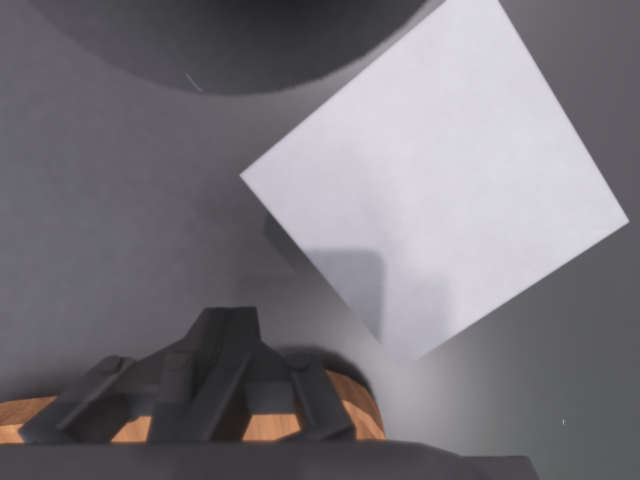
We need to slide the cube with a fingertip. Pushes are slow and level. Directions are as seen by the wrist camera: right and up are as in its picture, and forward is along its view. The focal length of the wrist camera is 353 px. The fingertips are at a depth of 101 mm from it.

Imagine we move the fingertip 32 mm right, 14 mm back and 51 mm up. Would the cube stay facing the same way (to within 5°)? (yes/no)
no

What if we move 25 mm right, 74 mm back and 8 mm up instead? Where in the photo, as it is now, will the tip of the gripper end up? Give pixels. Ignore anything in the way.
(320, 443)

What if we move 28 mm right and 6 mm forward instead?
(330, 317)

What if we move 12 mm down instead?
(233, 362)
